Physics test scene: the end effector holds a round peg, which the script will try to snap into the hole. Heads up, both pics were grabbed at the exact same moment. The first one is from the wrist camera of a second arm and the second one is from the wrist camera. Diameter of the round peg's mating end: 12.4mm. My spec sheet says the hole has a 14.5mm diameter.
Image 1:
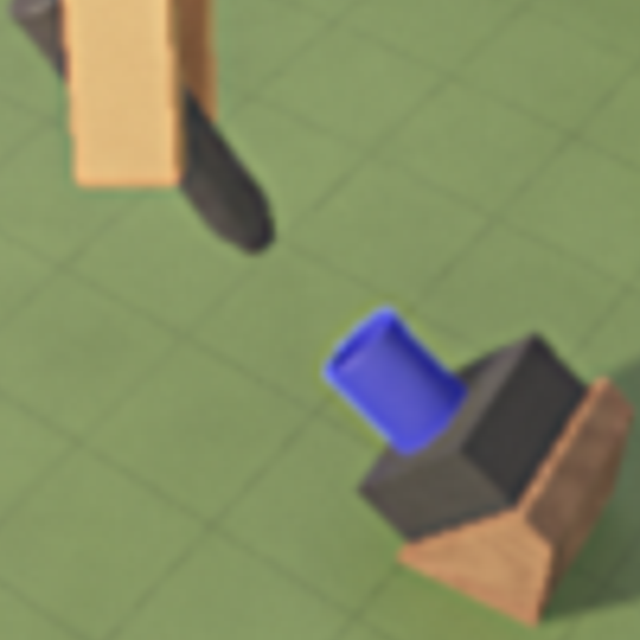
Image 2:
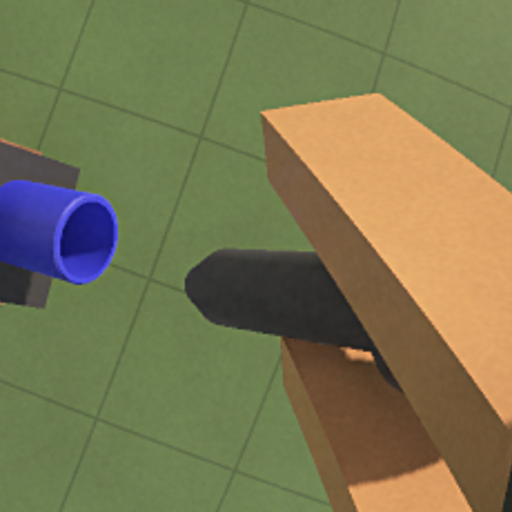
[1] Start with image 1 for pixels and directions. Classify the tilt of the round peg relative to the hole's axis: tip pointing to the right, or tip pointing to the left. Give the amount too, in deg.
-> 8 degrees left
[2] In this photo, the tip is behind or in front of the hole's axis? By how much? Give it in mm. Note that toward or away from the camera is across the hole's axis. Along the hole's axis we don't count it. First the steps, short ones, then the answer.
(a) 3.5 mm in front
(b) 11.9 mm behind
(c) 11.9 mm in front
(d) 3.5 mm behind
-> Image 1: tip at (261, 243), hole at (357, 342)
Image 2: tip at (200, 284), hole at (88, 240)
Let g be the gap along the axis, d the offset away from image 1's camera, and s the offset to the right in image 1
s ≈ 0.6 mm
In image 1 it looks 25.0 mm out along the axis: 0.98 g + 0.21 d = 25.0
In image 2 it looks 2.5 mm across the axis (down is positive): 0.58 d + 0.82 s = 2.5
Solving: g = 24.8 mm, d = 3.5 mm
Final answer: d
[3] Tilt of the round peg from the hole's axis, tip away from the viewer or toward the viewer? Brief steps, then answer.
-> If it were straight, the round peg would be seen about 82° from end-on
It's seen about 61° from end-on
Its back end leans 82 - 61 = 21° toward the viewer, so its tip points away from the viewer
Final answer: Away
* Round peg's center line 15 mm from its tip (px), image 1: (217, 184)
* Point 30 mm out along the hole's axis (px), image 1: (241, 227)
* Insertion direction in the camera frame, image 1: [0.71, 0.65, 0.25]
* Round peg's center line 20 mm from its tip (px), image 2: (276, 292)
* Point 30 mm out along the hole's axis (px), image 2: (221, 274)
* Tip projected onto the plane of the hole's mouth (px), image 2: (93, 255)
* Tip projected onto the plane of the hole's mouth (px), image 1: (356, 337)
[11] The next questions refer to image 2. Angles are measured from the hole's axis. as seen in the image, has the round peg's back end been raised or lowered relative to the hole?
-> it's been raised.
